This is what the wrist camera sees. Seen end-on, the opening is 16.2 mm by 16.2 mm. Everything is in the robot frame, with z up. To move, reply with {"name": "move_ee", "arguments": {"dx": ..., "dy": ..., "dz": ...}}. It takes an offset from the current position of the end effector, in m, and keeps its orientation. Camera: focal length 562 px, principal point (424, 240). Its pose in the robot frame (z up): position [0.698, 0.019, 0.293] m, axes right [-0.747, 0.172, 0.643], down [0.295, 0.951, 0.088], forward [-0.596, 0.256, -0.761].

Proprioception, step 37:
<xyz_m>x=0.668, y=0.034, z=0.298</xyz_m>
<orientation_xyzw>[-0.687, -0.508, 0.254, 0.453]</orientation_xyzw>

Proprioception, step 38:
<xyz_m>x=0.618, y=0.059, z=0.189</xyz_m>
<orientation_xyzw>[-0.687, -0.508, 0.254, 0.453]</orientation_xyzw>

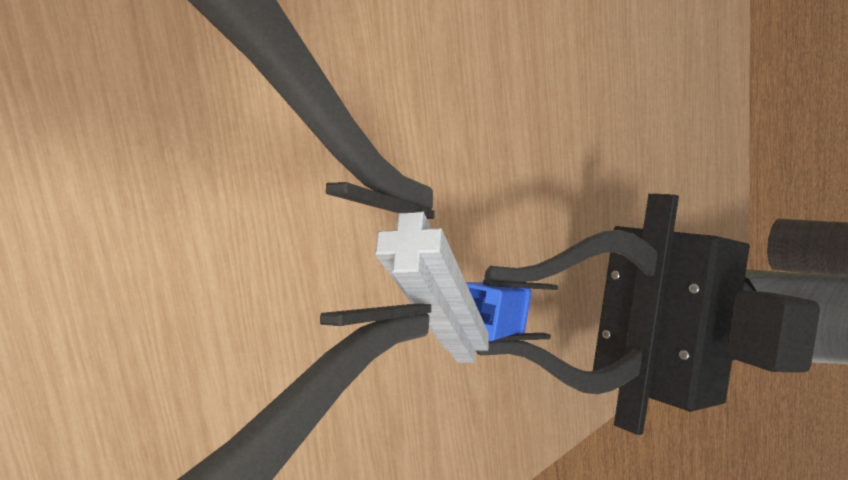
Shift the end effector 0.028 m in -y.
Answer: {"name": "move_ee", "arguments": {"dx": 0.000, "dy": -0.028, "dz": 0.000}}
